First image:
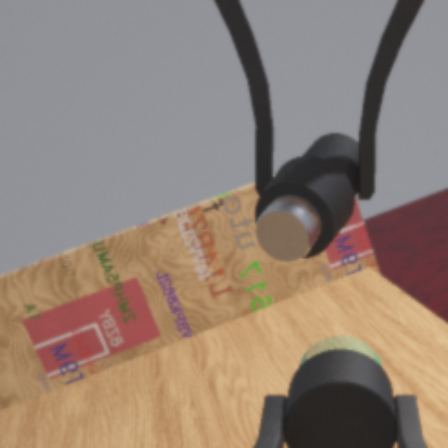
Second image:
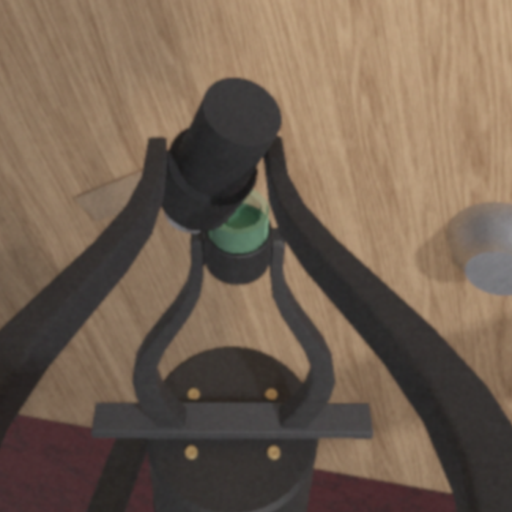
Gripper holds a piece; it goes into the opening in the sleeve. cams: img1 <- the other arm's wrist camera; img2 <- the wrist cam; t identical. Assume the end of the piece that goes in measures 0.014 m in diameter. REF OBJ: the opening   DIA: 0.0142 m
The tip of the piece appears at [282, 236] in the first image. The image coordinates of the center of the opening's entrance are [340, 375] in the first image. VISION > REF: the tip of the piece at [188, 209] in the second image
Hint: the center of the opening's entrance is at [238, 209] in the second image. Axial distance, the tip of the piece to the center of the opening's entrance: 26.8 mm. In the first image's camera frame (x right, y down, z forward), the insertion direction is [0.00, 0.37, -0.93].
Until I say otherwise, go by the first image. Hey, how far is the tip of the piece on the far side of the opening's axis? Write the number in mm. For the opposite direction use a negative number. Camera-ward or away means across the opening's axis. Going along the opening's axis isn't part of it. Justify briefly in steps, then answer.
The first image: tip at [282, 236], opening at [340, 375]
The second image: tip at [188, 209], opening at [238, 209]
Let g be the gap along the axis, d the offset away from the first image's camera, and s the offset to the right in the first image
s ≈ -15.7 mm
In the first image it looks 32.3 mm out along the axis: 0.45 g - 0.89 d - 0.08 s = 32.3
In the second image it looks -0.4 mm out along the axis: 0.64 g + 0.76 d + 0.1 s = -0.4
Solving: g = 27.0 mm, d = -21.2 mm
So: -21.2
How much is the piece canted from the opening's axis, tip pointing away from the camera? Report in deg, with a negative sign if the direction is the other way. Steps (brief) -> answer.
Tip at [282, 236]
30 mm back along its center line: [322, 184]
If it were straight, that would be at [289, 202]
The difference has a component of 22.6 px closer to the camera
At about 3.69 px/mm, that's 22.6 / 3.69 = 6.1 mm
Its rear end leans asin(6.1 / 30) = 12° that way, so its tip points farther from the camera
So: 12
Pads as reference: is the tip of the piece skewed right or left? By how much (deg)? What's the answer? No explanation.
17° left
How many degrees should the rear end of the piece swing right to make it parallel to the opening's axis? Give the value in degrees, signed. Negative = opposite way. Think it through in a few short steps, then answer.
Tip at [282, 236]
30 mm back along its center line: [322, 184]
If it were straight, that would be at [289, 202]
The difference has a component of 31.3 px right
At about 3.79 px/mm, that's 31.3 / 3.79 = 8.3 mm
Its rear end leans asin(8.3 / 30) = 16° that way, so its tip points left
So: -16
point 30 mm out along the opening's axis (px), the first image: [340, 320]
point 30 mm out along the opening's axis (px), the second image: [240, 138]
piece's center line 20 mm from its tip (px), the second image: [210, 169]
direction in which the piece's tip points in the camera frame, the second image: [-0.31, 0.60, 0.74]
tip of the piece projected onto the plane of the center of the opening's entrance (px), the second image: [190, 272]
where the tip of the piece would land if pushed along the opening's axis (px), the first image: [274, 276]
